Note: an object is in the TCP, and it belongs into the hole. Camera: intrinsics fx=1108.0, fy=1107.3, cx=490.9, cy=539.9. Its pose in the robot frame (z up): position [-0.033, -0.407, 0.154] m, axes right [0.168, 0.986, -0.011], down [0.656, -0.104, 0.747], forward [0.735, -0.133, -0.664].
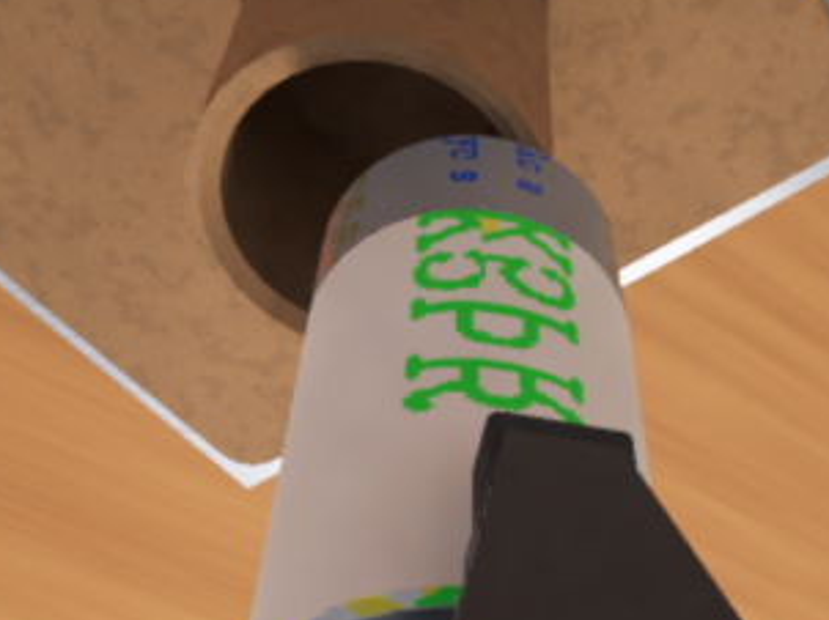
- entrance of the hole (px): [371, 218]
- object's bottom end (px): [470, 274]
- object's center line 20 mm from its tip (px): [467, 386]
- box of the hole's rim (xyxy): [218, 69, 523, 340]
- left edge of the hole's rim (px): [217, 200]
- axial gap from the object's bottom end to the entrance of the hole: 2 mm
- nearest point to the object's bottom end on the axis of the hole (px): [370, 229]
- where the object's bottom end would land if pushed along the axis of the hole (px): [470, 263]
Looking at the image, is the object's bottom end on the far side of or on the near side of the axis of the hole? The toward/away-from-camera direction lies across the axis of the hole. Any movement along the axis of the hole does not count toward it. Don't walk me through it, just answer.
far side
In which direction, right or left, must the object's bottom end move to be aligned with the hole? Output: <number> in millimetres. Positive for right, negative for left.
-11
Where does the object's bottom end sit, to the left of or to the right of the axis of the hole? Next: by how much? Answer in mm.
11 mm right
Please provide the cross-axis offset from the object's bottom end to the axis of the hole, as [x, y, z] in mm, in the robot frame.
[-7.3, -9.7, 0.0]
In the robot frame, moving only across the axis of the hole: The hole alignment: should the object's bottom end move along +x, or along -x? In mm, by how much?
7 mm -x
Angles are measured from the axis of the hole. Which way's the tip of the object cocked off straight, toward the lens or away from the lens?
Away
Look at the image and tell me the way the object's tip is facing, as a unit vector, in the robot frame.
[0.03, -0.02, -1.00]
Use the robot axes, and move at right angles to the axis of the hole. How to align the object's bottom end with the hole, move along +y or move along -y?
-y
